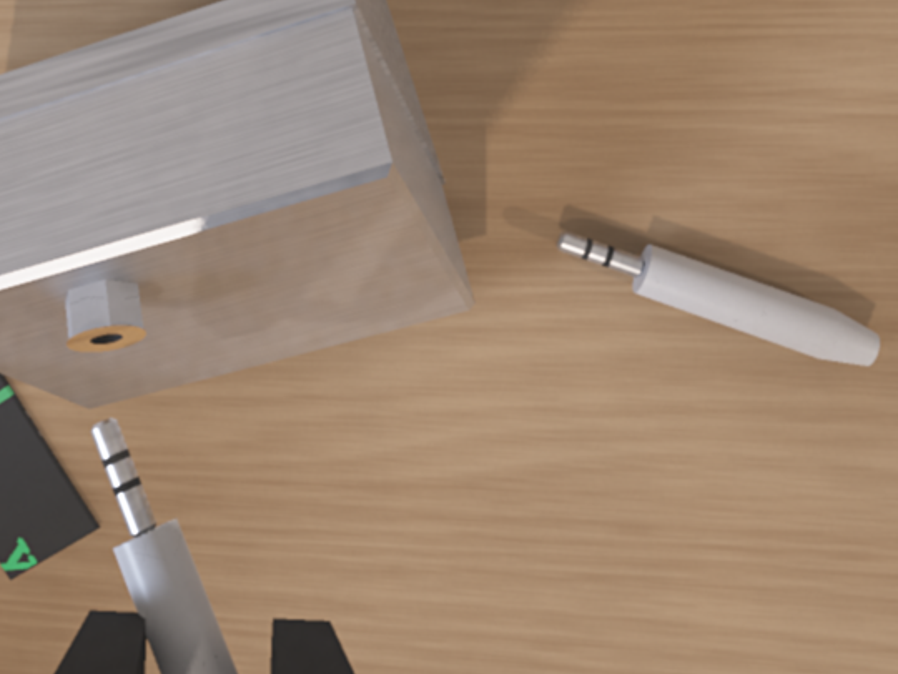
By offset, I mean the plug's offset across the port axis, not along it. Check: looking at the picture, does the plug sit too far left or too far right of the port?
Too far left
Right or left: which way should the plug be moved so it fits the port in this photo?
right
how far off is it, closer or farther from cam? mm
farther, 1.2 mm
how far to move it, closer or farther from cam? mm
closer, 1.2 mm
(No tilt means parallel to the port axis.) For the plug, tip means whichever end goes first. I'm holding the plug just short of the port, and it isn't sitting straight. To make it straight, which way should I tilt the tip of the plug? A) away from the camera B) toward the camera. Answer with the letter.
A
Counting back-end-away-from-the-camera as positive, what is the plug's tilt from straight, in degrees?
10 degrees
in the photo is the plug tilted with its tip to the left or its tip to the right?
left
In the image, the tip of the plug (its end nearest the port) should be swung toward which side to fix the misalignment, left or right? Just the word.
right
